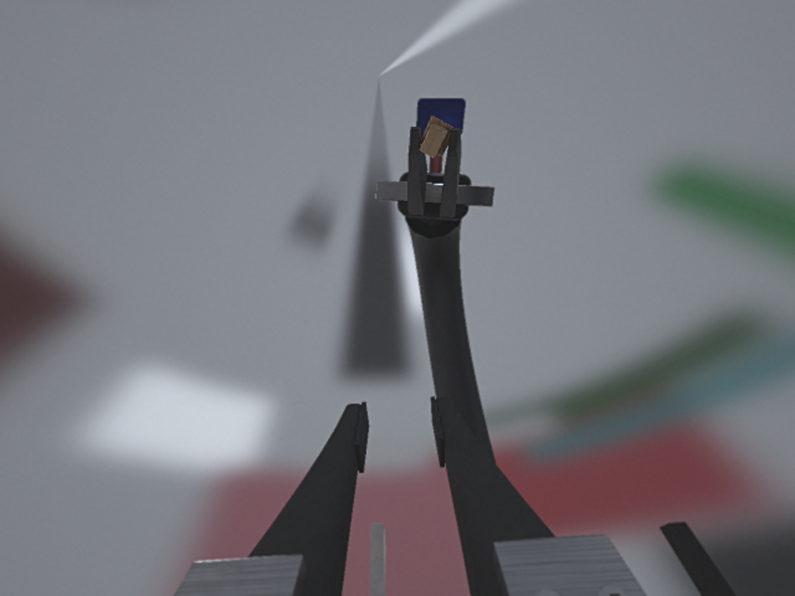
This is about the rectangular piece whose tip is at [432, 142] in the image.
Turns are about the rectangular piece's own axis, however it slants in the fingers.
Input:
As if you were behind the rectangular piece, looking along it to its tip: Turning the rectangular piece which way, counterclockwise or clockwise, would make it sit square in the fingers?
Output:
clockwise
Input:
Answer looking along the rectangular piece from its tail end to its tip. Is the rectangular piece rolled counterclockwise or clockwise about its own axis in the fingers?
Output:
counterclockwise
